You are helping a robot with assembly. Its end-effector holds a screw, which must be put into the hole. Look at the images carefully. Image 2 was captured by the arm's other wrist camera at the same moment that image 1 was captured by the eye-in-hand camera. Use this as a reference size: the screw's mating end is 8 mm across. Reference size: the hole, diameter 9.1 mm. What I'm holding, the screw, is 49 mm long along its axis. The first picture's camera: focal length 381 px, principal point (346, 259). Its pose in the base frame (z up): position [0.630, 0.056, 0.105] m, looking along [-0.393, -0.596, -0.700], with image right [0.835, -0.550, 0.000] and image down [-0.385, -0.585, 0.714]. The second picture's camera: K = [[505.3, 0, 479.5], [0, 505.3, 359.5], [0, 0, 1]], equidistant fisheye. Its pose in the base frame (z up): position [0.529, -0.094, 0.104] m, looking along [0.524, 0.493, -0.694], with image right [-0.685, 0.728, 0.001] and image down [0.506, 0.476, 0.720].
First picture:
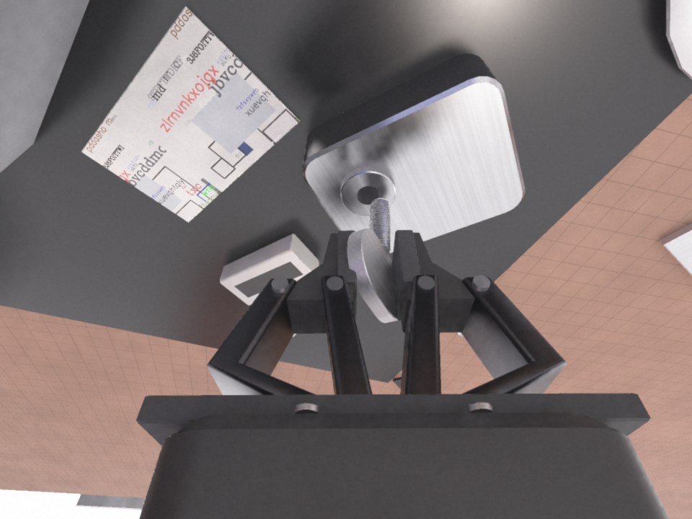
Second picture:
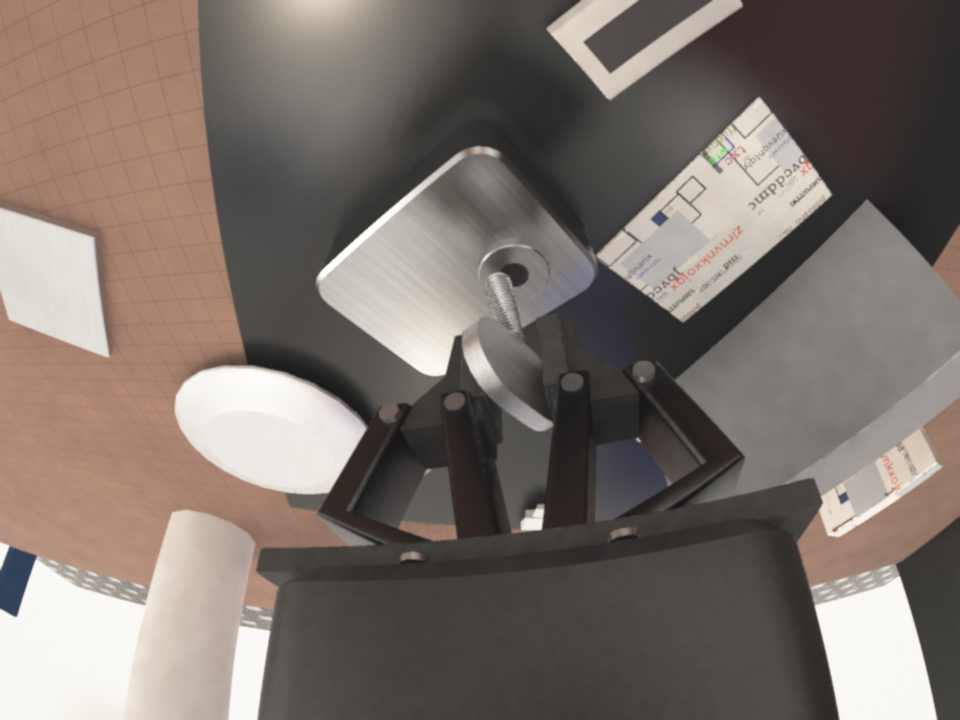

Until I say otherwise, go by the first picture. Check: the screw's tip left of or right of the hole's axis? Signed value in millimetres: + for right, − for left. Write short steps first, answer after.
Tip at (380, 205), hole at (368, 195)
Gap along the axis ≈ 4.4 mm
Pushed straight in, it lands at (379, 198)
Its miss has a component of 11.4 px right
Scale that way ≈ 2.53 px/mm
Offset = 11.4 / 2.53 = 4.5 mm
Answer: 4.5
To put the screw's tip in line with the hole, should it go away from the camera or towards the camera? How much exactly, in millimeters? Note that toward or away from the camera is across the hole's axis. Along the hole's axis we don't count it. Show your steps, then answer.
The first picture: tip at (380, 205), hole at (368, 195)
The second picture: tip at (498, 282), hole at (514, 275)
Let g be the gap along the axis, d the offset away from the first picture's camera, and s the offset to the right in the first picture
s ≈ 4.5 mm
In the first picture it looks 4.2 mm out along the axis: 0.59 g + 0.81 d - 0.02 s = 4.2
In the second picture it looks 1.8 mm out along the axis: 0.6 g - 0.78 d + 0.19 s = 1.8
Solving: g = 4.3 mm, d = 2.1 mm
Answer: 2.1 mm towards
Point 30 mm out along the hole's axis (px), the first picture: (371, 248)
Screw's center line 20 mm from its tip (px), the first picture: (379, 240)
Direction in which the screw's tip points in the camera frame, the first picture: [0.09, -0.71, 0.70]
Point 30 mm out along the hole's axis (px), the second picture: (520, 344)
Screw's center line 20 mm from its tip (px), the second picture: (506, 327)
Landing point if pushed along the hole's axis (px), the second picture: (497, 274)
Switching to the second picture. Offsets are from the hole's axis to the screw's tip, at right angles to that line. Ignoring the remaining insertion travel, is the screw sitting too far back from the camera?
No.
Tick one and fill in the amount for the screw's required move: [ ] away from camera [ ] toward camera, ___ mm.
Away from camera, 0.9 mm
